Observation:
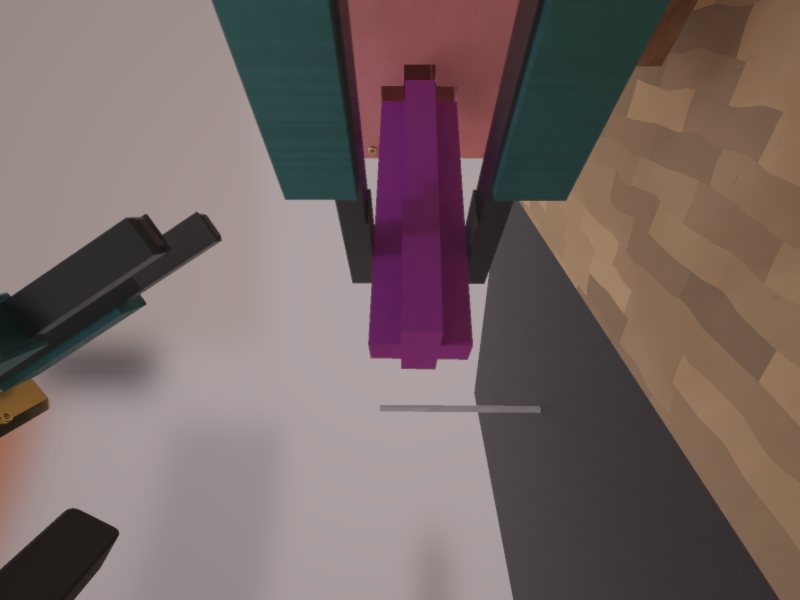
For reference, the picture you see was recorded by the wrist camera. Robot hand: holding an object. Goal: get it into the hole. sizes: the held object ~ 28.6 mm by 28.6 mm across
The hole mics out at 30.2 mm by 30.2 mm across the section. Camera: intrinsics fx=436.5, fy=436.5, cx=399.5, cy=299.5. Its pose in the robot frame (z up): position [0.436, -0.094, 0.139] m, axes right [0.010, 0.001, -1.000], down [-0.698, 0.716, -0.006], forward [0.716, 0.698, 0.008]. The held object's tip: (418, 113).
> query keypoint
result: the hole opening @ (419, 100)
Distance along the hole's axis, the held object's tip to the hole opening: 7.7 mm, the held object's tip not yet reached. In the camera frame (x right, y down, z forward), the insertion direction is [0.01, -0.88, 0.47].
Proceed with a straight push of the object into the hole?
Yes. It's lined up and straight, so push it straight in.
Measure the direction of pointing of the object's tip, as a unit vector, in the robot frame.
[0.95, -0.30, -0.01]
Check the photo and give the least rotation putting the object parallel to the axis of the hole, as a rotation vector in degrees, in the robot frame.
[0, 0, 0]
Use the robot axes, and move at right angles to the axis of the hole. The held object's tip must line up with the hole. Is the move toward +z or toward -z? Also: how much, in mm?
-z, 0.3 mm
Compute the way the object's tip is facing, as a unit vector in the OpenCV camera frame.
[0.02, -0.88, 0.47]
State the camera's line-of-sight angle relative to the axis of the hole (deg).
38°
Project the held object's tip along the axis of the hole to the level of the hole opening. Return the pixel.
(418, 100)
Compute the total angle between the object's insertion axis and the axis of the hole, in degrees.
1°
